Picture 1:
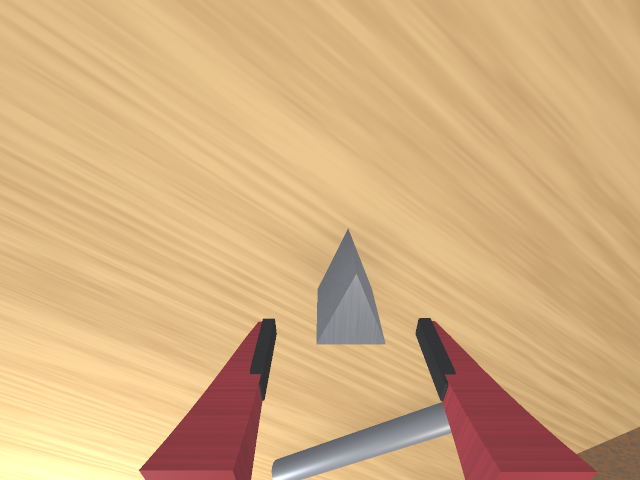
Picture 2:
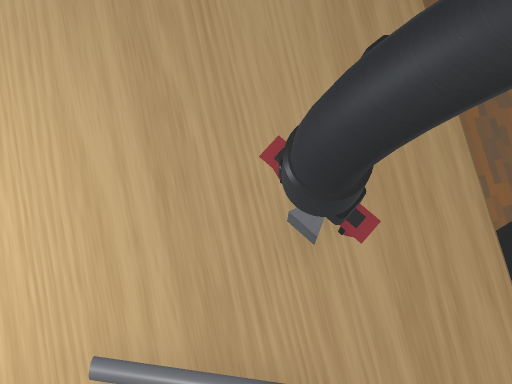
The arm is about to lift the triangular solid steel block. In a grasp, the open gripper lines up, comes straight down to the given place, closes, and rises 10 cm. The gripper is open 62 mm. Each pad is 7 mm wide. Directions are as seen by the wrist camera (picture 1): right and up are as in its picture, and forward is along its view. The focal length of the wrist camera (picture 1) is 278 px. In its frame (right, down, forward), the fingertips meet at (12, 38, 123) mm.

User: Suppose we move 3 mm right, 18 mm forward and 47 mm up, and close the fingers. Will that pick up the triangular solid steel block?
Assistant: No

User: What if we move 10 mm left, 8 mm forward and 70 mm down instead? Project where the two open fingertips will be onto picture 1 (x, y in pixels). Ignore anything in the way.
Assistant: (257, 469) and (389, 469)

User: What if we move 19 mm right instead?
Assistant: (320, 326) and (460, 325)

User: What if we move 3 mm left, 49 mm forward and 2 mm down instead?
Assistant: (284, 305) and (384, 305)

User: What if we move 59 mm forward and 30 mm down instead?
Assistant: (290, 343) and (385, 342)
